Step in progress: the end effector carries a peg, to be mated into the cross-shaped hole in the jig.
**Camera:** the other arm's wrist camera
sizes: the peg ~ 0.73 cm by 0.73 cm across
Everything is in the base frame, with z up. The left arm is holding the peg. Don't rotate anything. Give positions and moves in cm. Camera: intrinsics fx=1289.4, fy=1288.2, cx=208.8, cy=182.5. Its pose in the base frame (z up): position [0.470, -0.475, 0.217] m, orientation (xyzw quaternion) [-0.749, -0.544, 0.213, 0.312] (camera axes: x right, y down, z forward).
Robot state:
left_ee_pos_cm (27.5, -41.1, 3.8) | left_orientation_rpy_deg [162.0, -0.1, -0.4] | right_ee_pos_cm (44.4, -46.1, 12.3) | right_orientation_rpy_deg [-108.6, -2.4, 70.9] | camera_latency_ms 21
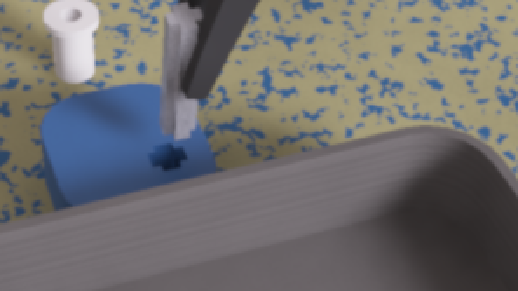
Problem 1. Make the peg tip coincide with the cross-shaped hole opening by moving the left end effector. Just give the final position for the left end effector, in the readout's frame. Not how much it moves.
(27.6, -41.4, 3.0)
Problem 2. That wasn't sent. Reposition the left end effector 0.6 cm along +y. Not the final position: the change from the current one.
(0.0, 0.6, 0.0)
